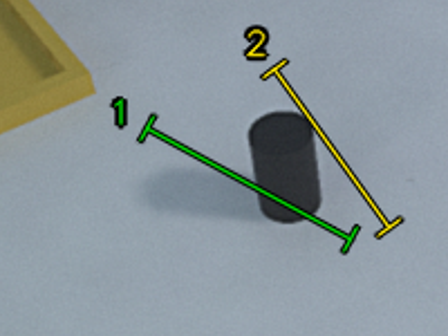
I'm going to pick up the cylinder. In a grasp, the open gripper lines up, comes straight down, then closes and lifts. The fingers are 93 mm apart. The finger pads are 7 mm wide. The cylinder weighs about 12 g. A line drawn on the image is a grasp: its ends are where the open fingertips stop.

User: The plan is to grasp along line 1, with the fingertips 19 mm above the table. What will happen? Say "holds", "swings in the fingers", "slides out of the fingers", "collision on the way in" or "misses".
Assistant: slides out of the fingers
